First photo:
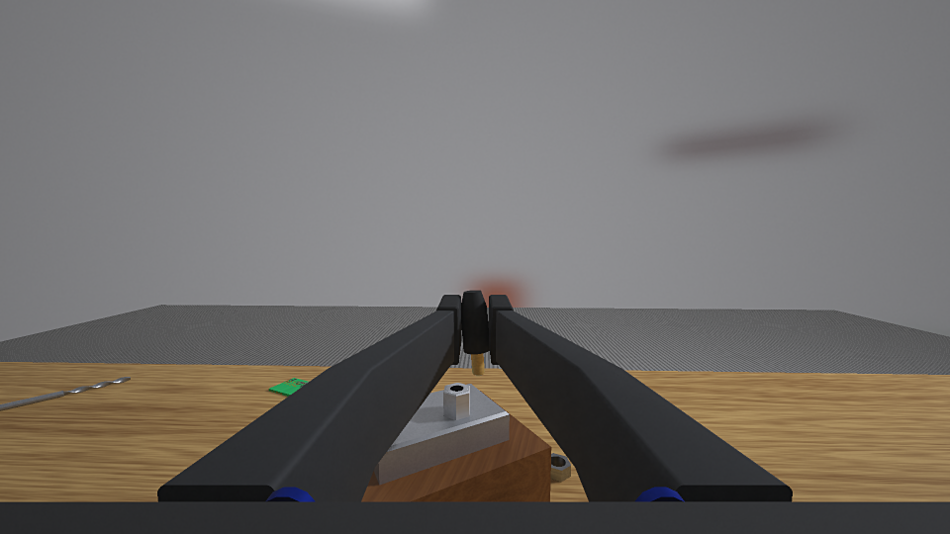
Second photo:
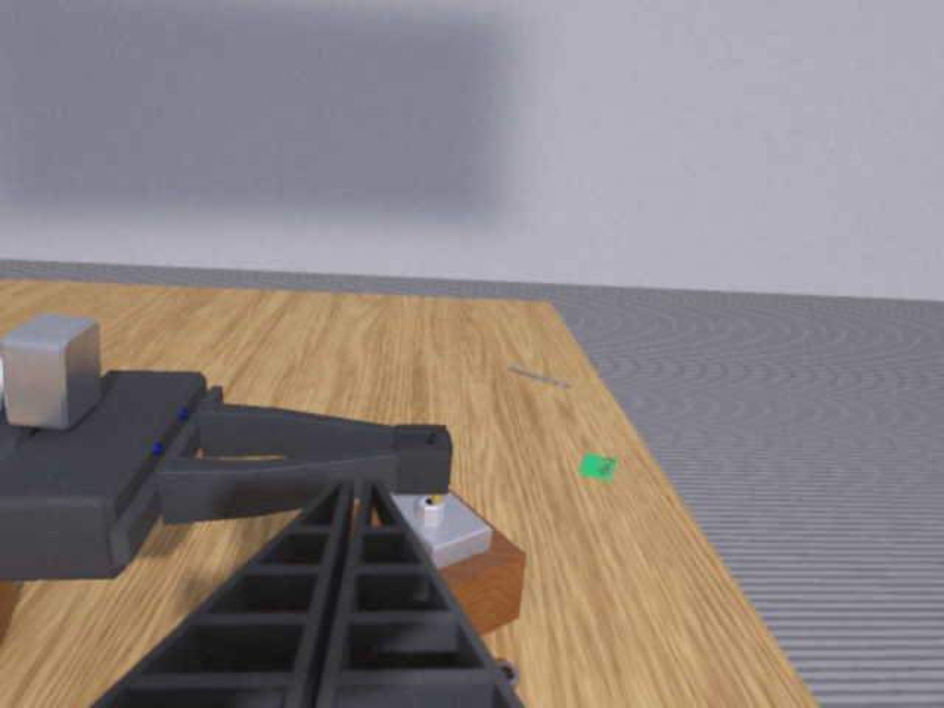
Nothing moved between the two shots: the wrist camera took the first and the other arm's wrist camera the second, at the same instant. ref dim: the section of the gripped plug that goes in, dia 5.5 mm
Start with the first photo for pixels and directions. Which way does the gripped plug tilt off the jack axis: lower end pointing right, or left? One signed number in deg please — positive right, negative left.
4

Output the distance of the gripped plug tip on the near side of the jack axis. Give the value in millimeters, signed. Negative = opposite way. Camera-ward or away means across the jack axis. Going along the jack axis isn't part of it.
-1.9

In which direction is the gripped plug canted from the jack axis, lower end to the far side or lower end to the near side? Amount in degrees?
2° to the near side

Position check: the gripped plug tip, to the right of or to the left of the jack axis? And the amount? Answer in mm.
9.5 mm right
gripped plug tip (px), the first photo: [478, 374]
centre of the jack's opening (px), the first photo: [457, 388]
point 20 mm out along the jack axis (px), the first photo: [456, 343]
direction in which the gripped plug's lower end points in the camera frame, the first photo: [0.07, 0.99, 0.08]
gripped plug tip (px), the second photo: [436, 503]
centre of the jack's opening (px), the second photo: [431, 501]
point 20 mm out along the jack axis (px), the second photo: [432, 466]
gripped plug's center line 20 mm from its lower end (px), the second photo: [439, 465]
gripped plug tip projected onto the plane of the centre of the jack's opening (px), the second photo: [436, 512]
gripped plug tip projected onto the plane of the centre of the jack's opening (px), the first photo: [478, 386]

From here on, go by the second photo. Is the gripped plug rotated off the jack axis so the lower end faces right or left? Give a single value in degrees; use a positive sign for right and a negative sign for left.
-1

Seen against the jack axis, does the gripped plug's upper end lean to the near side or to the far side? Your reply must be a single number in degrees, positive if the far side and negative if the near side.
4

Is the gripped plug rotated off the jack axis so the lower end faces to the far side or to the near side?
near side
